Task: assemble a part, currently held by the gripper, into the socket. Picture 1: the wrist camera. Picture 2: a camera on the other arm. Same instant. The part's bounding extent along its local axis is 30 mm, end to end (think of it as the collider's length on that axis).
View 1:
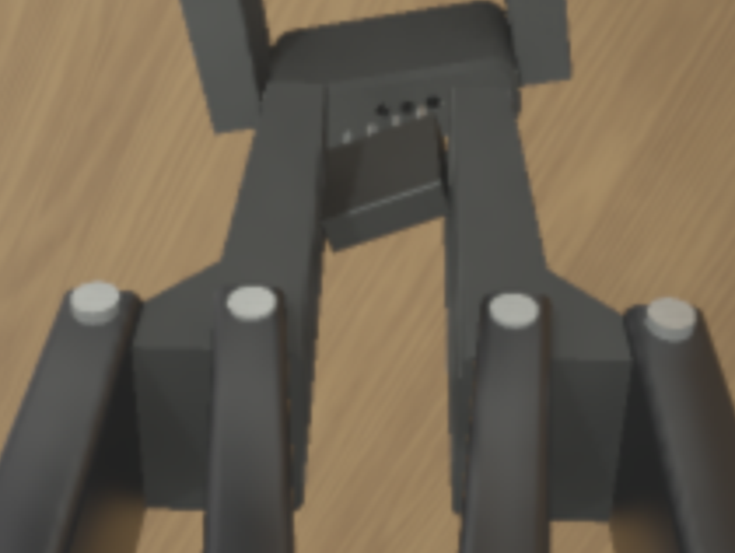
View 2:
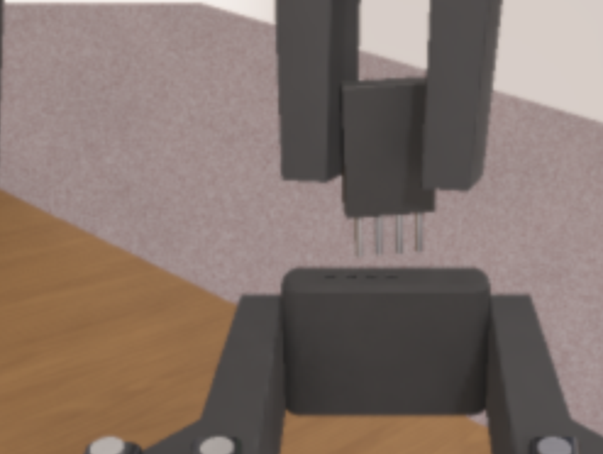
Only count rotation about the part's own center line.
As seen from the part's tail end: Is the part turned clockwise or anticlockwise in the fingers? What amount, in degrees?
Anticlockwise, 22°

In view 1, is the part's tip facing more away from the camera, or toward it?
Away

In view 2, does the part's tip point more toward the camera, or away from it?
Away
